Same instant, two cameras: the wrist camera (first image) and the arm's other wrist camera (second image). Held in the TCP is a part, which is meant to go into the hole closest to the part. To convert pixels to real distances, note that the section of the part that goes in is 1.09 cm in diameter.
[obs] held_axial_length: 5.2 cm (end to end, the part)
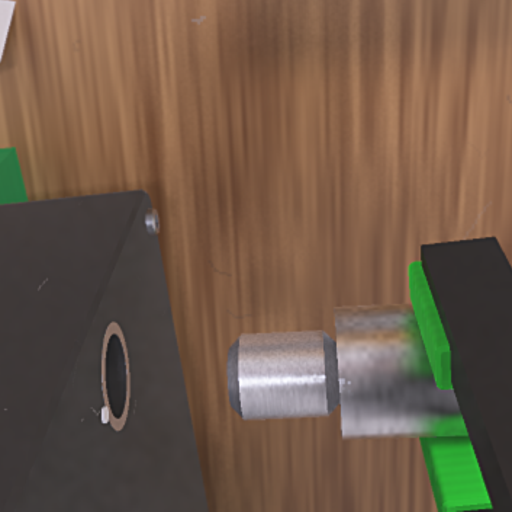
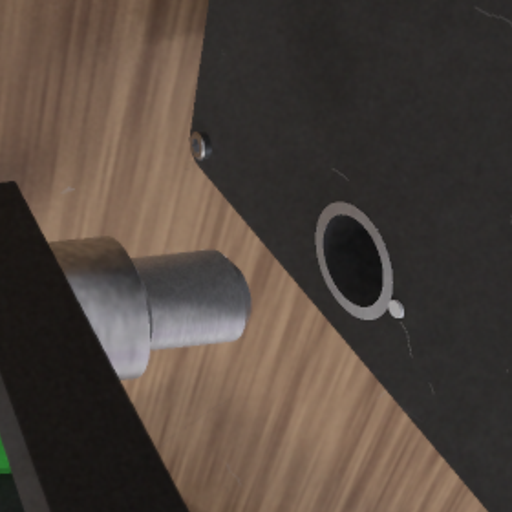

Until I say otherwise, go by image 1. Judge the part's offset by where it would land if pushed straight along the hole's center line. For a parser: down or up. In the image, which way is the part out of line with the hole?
down

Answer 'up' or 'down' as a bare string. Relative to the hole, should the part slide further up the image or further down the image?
up

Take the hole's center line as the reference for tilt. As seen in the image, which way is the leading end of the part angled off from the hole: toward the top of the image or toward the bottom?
top

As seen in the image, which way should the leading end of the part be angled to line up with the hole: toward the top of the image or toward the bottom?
bottom

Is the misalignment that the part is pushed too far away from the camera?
No
